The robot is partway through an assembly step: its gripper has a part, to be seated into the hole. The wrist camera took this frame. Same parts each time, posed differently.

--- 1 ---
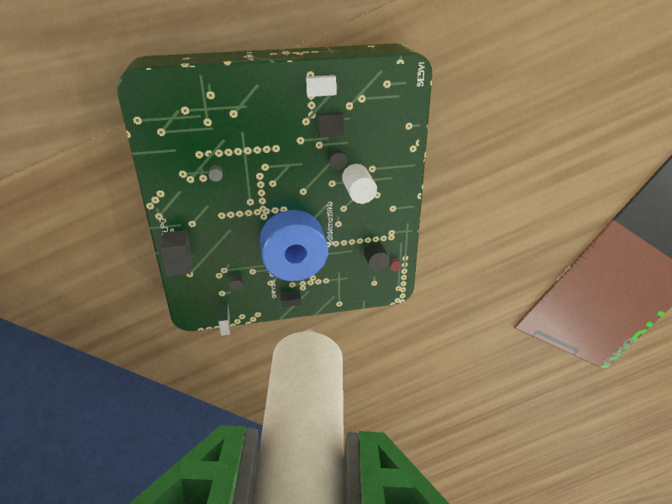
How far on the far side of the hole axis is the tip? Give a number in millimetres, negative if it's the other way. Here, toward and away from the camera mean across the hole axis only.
6.2
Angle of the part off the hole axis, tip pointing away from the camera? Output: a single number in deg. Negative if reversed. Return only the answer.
-0.5
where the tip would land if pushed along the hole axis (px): (296, 274)
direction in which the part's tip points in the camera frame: [0.00, -0.56, 0.83]
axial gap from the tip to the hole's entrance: 23.8 mm

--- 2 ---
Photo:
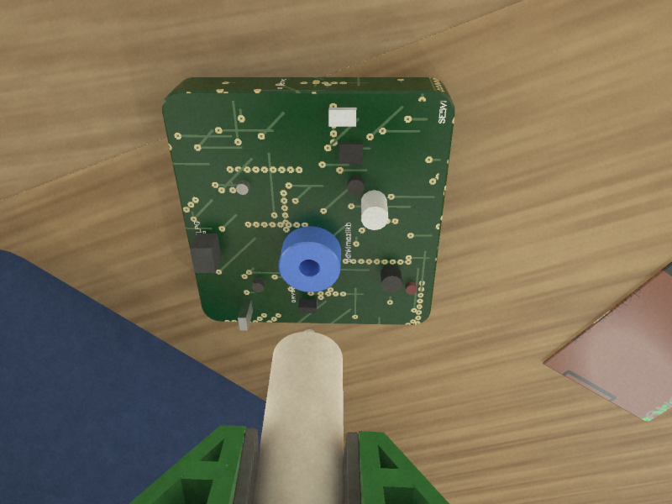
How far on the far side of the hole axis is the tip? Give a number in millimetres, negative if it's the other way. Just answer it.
-3.2
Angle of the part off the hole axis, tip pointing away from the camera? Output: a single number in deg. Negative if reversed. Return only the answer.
0.0
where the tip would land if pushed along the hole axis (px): (318, 260)
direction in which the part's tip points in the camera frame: [0.00, -0.56, 0.83]
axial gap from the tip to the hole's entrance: 29.2 mm

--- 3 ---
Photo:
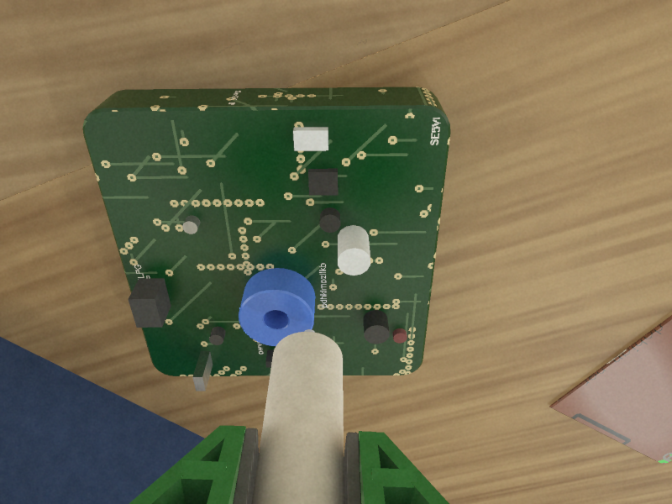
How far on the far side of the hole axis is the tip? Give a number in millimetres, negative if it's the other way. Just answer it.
0.8
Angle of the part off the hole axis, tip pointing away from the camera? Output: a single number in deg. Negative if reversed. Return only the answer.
0.0
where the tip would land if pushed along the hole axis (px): (309, 326)
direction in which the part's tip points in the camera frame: [0.00, -0.56, 0.83]
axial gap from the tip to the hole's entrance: 2.6 mm

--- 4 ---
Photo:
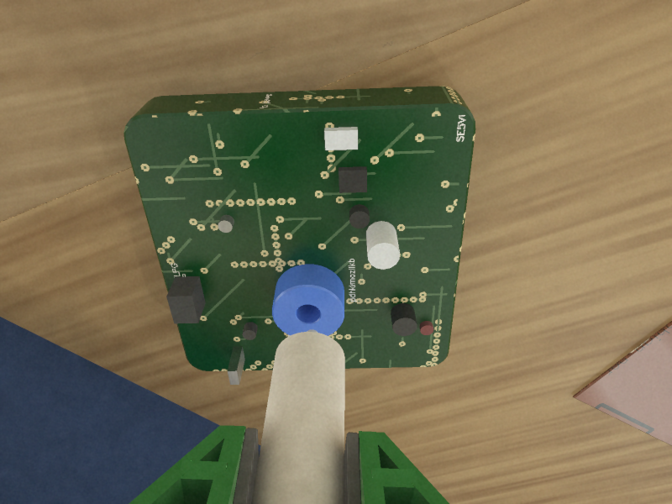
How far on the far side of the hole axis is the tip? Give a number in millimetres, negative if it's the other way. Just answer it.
0.0
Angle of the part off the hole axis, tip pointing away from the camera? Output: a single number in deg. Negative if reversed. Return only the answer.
0.0
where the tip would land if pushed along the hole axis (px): (313, 314)
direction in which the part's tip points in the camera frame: [0.02, -0.56, 0.83]
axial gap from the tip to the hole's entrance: 6.6 mm

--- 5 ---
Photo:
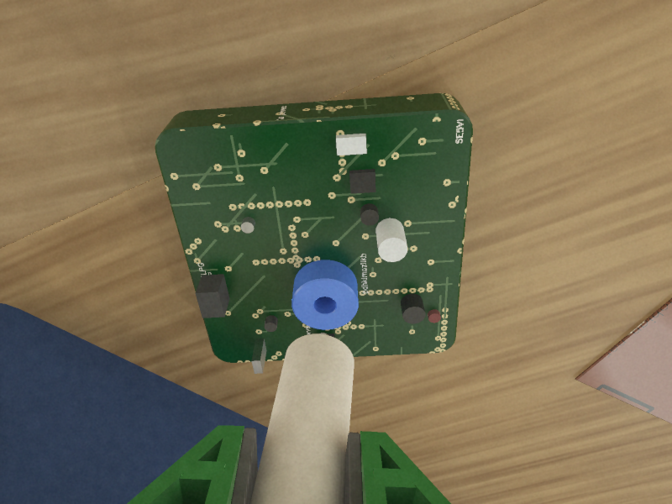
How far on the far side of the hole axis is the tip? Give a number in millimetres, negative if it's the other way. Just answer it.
-4.2
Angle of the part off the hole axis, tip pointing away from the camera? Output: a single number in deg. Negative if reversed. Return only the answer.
1.6
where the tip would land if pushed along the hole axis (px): (324, 293)
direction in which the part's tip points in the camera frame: [0.08, -0.53, 0.84]
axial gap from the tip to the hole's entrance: 16.1 mm

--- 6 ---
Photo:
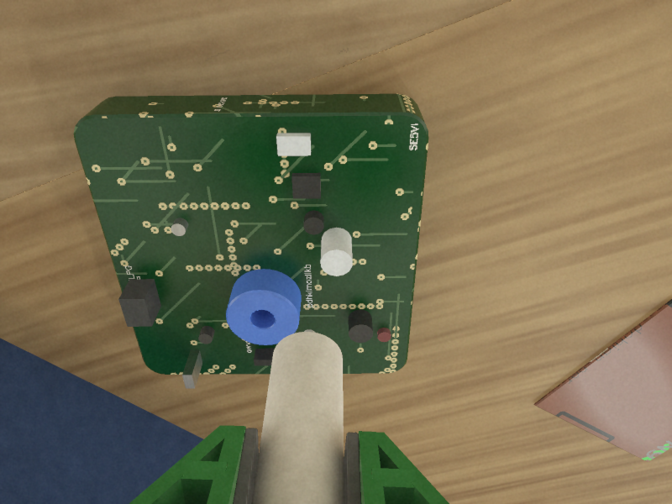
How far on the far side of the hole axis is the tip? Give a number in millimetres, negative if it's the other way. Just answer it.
-2.0
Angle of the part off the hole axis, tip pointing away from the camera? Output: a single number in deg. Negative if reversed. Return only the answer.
0.0
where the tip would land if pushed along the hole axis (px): (310, 318)
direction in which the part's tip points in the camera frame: [0.00, -0.56, 0.83]
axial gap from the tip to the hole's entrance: 5.3 mm

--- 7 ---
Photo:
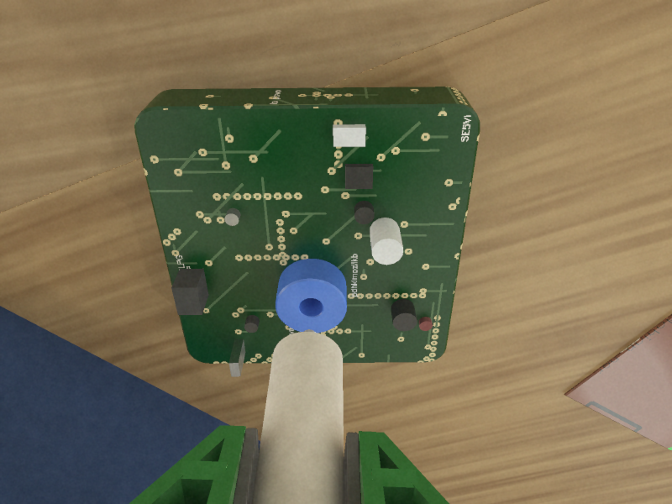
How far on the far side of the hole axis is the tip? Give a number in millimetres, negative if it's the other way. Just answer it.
0.0
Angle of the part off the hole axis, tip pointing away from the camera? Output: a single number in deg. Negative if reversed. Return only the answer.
0.0
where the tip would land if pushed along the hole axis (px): (311, 308)
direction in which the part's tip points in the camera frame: [0.00, -0.56, 0.83]
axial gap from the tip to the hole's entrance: 9.0 mm

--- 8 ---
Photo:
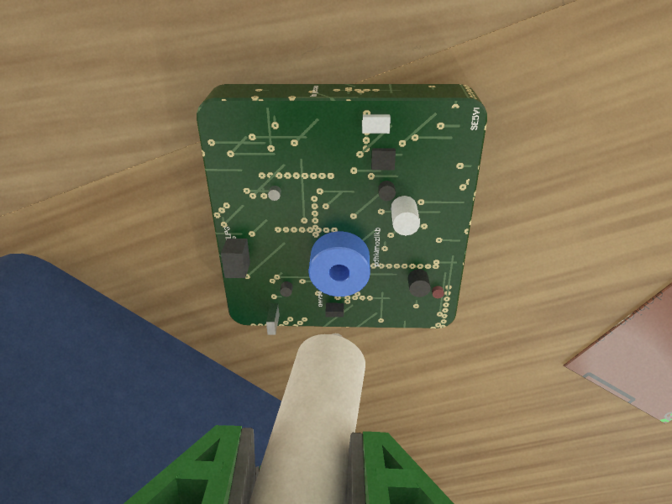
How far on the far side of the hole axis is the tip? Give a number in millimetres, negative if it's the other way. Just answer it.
-4.0
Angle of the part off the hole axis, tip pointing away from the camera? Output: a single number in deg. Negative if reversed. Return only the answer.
0.9
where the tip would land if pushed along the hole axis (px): (340, 261)
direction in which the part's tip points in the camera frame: [0.16, -0.53, 0.83]
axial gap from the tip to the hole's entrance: 29.9 mm
